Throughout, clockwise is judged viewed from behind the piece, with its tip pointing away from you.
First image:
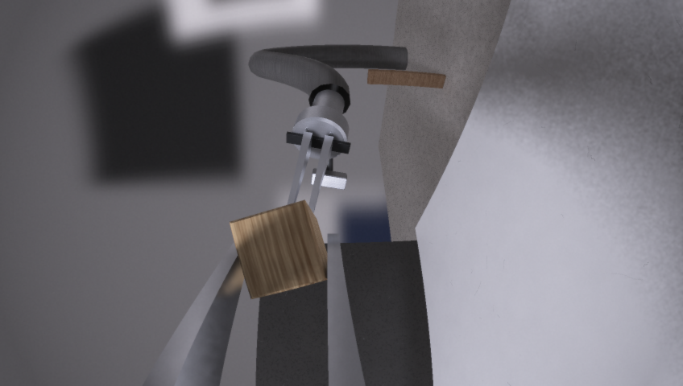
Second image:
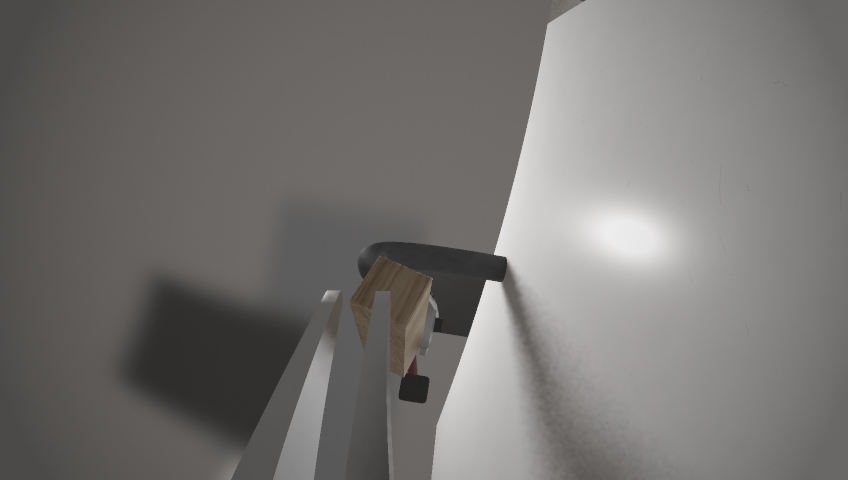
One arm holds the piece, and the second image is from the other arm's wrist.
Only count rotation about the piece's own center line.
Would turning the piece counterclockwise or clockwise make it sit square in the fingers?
clockwise

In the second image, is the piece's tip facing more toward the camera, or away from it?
toward

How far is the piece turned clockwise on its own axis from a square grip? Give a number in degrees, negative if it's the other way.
-16.0
